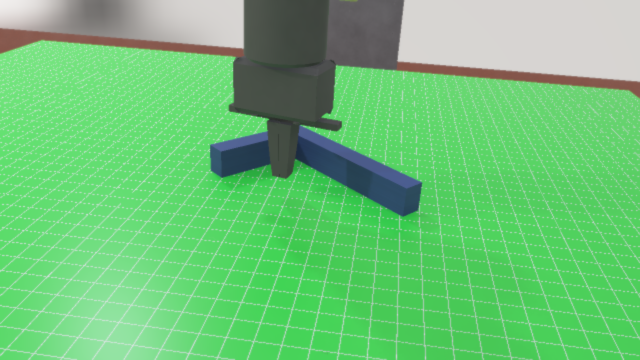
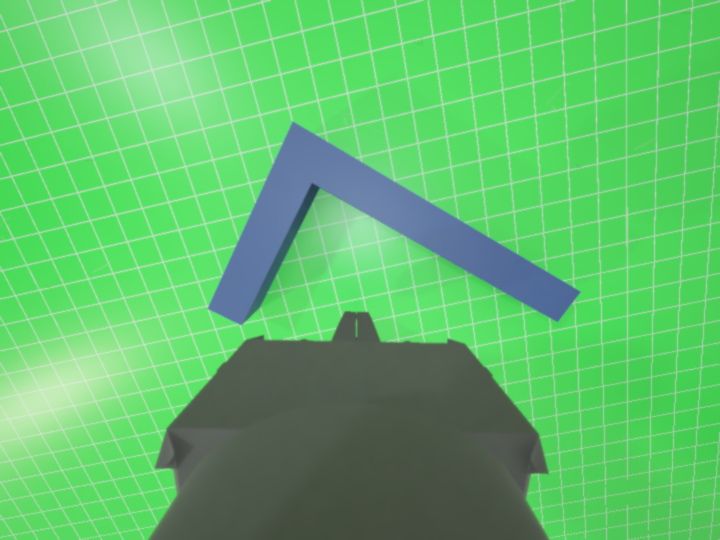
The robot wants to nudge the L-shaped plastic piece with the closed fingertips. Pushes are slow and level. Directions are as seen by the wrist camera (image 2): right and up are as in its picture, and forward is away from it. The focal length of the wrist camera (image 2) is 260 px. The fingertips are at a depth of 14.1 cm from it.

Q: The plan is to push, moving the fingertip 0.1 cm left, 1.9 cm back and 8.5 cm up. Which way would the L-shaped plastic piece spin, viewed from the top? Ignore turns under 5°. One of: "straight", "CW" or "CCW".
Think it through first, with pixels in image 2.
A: The push goes from (356, 321) to (352, 148).
In image 2, it goes mostly up.
The center of mass is at (374, 234).
The push's line passes left of the center of mass.
Pushing up, left of the center of mass, turns it clockwise.
Answer: CW

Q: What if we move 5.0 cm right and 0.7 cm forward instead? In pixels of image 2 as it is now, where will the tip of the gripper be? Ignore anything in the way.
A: (444, 318)
